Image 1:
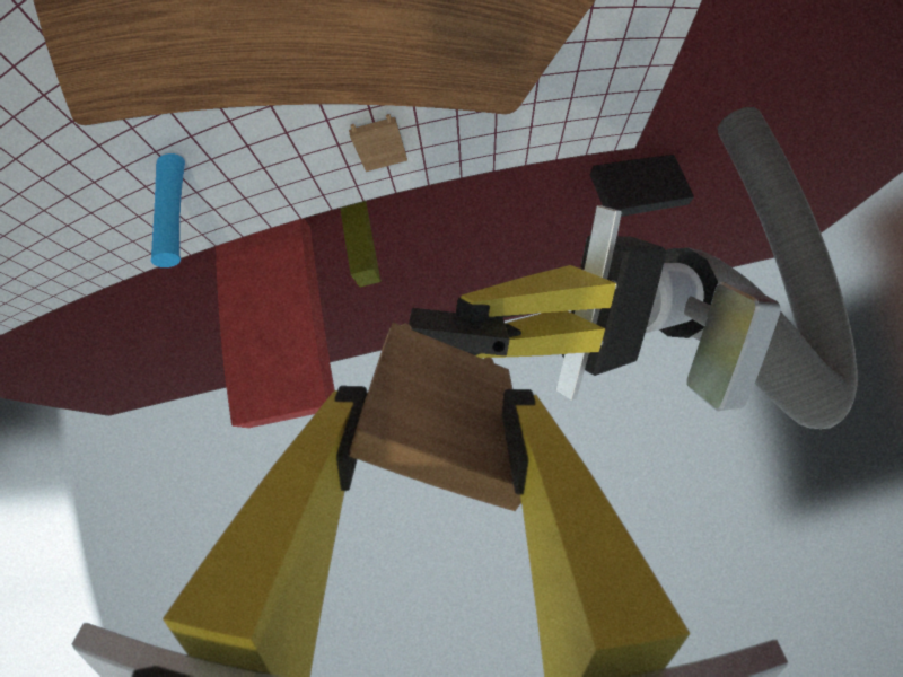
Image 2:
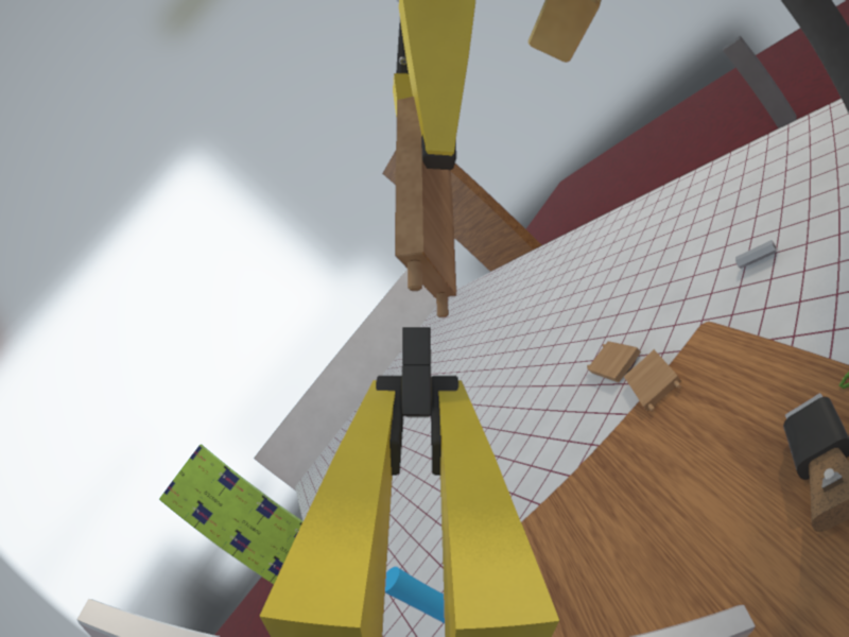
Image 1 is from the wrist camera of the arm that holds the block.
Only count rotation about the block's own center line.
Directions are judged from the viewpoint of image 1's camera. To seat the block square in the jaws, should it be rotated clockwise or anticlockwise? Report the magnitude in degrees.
Anticlockwise, 22°
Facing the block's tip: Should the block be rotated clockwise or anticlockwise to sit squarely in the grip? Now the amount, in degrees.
Clockwise, 22°
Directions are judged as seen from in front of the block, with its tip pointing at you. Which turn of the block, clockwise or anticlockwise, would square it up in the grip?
Clockwise
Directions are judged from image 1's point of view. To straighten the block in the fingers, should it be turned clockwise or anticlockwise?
Anticlockwise
